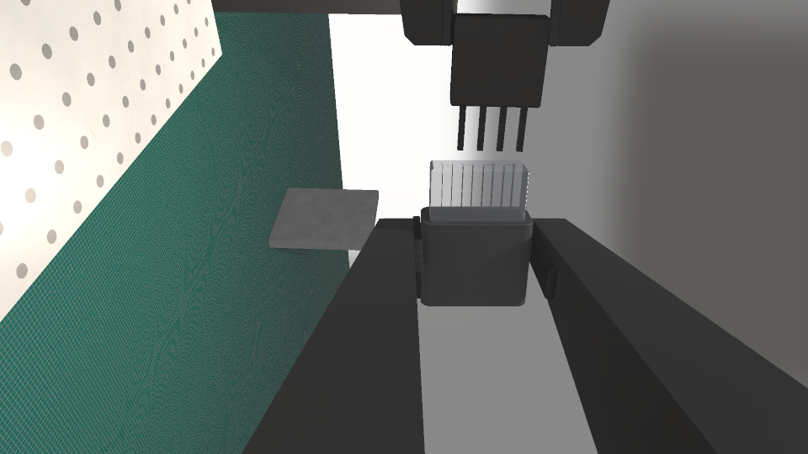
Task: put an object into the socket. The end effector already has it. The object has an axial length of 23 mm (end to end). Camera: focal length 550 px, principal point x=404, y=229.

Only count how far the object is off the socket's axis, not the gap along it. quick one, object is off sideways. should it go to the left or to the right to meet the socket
to the left

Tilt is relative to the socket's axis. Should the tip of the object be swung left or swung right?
It should be swung right.

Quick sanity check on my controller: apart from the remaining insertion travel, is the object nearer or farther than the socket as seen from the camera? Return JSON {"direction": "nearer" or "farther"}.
{"direction": "farther"}

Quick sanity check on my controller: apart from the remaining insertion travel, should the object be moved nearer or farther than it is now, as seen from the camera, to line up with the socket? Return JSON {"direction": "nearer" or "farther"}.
{"direction": "nearer"}

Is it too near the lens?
No

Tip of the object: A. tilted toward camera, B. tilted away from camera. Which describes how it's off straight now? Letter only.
B

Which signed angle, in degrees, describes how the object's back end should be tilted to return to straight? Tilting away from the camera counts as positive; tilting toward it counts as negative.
+4.7°
